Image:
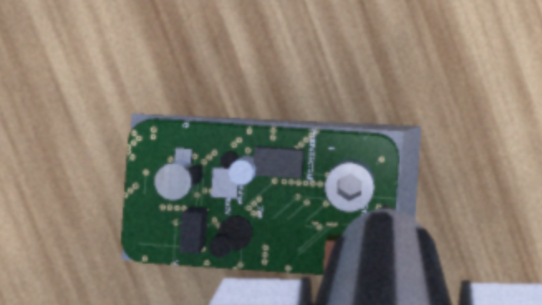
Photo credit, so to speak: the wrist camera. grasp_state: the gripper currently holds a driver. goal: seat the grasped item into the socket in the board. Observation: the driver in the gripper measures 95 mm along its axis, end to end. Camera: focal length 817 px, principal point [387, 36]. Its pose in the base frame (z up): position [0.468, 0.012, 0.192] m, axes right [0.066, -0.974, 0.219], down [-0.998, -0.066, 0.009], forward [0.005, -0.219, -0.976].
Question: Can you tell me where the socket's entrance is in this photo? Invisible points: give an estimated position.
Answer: [349, 187]
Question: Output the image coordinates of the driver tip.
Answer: [385, 217]
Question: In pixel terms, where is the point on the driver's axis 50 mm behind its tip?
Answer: [384, 283]
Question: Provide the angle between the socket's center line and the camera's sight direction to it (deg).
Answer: 10.5 deg
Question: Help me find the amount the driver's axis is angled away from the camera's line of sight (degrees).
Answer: 10.0 deg
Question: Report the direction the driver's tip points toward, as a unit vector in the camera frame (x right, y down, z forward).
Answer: [0.00, 0.04, 1.00]
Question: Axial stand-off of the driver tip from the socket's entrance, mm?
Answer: Can't tell exactly when looking along the axis: roughly 2 to 20 mm. A side view would settle it.
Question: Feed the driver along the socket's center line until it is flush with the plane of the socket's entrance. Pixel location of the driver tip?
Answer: [385, 205]
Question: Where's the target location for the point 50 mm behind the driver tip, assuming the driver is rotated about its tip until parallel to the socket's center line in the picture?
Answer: [383, 298]
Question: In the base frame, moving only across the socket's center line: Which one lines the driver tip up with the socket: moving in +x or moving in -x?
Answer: +x
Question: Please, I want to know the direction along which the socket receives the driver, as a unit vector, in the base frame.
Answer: [0.00, -0.22, -0.98]
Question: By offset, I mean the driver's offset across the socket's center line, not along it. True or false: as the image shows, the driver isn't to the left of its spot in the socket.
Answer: True
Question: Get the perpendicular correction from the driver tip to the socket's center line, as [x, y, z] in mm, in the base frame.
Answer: [3.4, 7.7, -1.8]
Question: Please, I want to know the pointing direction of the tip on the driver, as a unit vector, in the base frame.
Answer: [-0.04, -0.22, -0.97]
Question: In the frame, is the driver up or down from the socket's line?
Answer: It's down from the line in the frame.
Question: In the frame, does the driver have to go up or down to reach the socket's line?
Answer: It has to go up in the frame.
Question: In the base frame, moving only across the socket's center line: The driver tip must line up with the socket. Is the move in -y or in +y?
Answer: +y
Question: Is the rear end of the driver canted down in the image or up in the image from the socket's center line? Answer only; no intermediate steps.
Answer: up
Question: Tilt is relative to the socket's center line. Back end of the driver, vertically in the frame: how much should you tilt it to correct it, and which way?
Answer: 2.2°, down
